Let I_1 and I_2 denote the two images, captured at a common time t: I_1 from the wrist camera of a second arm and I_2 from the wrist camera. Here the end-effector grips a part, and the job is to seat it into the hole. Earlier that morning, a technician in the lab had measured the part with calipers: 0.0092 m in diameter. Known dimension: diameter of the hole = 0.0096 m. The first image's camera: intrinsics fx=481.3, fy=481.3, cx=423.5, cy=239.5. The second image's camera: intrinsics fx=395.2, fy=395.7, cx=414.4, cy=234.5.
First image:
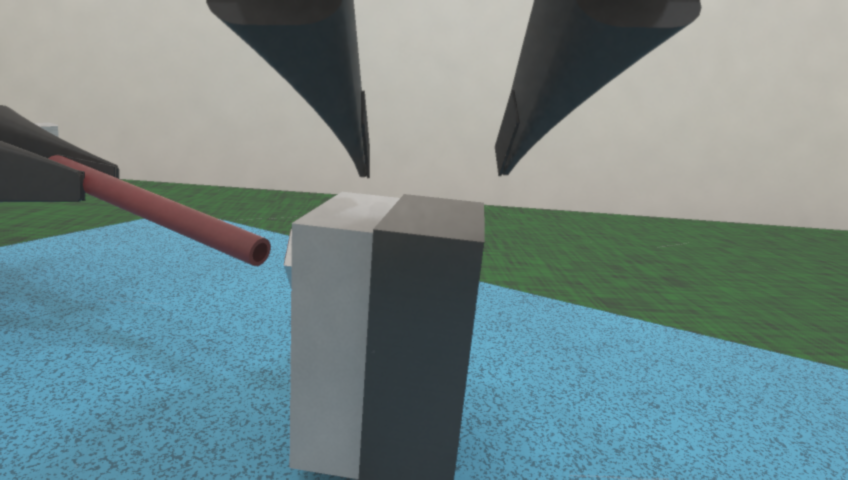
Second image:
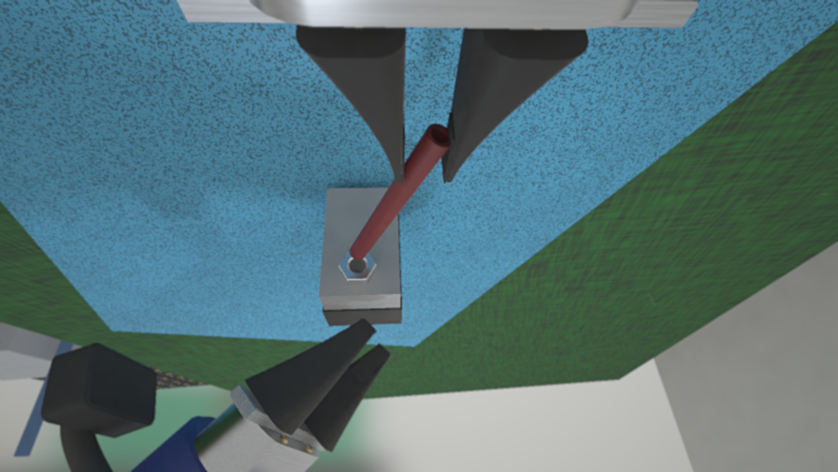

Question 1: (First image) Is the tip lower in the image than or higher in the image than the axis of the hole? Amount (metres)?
Lower, 0.001 m
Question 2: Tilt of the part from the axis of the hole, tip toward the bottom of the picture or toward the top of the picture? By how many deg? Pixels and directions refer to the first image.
Down, 13°
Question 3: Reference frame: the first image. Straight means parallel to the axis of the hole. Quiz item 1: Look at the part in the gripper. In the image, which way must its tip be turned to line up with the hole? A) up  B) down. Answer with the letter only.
A
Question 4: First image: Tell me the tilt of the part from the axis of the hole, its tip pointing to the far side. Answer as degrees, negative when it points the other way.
-16
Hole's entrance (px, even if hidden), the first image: [296, 253]
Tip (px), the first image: [260, 252]
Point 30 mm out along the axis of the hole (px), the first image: [201, 242]
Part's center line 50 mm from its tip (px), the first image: [149, 205]
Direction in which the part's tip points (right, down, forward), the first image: [0.88, 0.31, -0.36]
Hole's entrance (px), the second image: [357, 264]
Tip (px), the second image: [357, 251]
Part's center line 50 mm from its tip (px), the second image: [387, 209]
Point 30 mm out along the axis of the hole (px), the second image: [352, 236]
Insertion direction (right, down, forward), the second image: [-0.04, 0.51, 0.86]
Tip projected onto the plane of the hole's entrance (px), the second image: [359, 262]
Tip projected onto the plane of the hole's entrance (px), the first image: [298, 257]
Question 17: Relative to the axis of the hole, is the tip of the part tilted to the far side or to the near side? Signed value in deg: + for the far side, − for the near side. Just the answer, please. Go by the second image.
10
